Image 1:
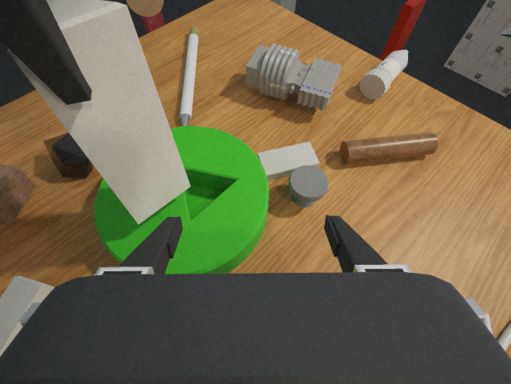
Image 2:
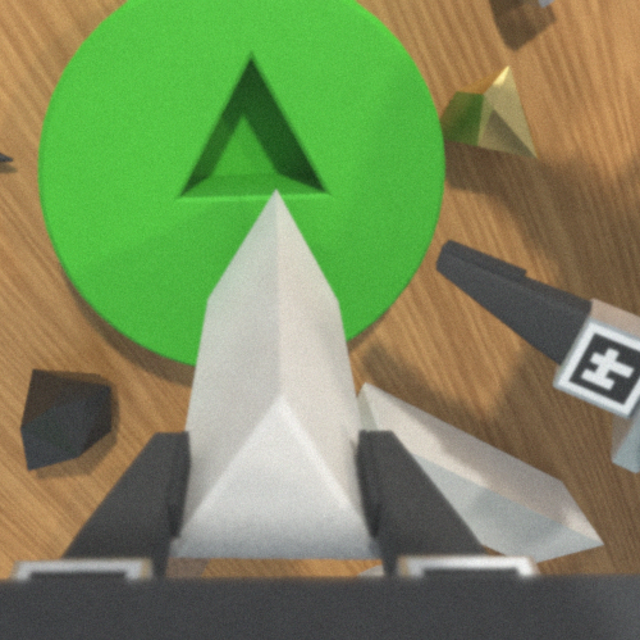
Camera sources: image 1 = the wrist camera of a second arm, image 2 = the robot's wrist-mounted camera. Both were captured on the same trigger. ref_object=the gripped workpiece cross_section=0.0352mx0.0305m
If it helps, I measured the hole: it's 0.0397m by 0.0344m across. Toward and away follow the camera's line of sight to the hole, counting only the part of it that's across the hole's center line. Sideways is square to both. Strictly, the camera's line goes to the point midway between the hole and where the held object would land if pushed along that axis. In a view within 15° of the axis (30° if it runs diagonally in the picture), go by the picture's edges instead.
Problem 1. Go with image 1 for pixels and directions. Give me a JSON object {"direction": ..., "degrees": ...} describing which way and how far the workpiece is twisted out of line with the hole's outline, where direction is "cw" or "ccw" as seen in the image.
{"direction": "cw", "degrees": 2}
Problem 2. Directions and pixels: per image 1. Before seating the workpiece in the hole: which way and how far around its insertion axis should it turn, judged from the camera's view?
counterclockwise 2°
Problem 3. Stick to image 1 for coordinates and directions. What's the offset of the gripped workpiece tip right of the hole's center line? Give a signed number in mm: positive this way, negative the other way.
-26.6
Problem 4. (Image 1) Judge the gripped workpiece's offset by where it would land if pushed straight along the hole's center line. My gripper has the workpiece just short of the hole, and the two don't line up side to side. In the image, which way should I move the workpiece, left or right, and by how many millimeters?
Right, 26.6 mm
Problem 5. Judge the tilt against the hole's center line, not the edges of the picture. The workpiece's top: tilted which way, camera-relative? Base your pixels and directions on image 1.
Away from the camera.
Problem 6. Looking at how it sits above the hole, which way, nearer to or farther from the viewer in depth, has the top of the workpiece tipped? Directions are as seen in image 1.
Away from the viewer
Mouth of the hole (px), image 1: (202, 187)
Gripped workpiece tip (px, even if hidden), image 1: (156, 195)
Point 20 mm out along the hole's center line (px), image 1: (196, 169)
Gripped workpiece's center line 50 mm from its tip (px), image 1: (121, 131)
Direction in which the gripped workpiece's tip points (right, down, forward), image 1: [0.02, 0.56, 0.83]
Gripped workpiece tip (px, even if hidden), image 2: (274, 263)
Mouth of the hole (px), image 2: (252, 153)
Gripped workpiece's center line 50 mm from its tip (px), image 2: (275, 355)
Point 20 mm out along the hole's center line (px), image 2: (258, 174)
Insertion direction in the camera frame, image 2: [-0.10, -0.50, 0.86]
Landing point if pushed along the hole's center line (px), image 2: (270, 248)
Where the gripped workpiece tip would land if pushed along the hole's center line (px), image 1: (161, 203)
